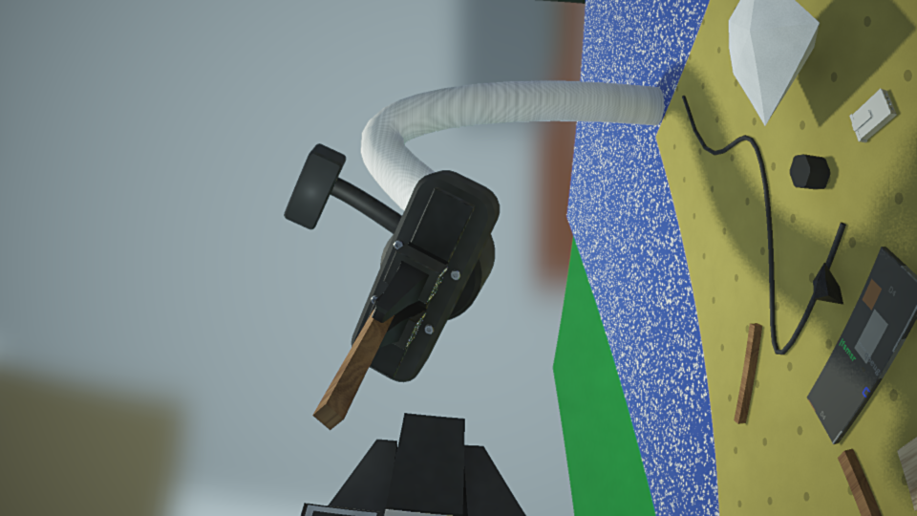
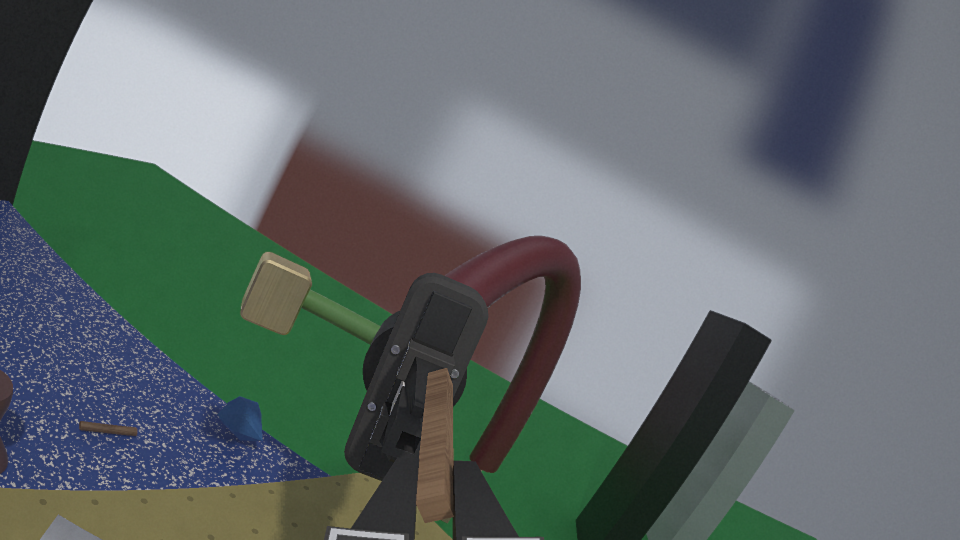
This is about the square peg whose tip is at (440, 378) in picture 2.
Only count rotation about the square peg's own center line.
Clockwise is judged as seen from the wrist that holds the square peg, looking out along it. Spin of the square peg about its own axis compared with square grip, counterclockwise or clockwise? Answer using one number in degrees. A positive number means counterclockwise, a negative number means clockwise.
21.0
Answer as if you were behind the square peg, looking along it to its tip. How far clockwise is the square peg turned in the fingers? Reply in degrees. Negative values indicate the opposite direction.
-21.0
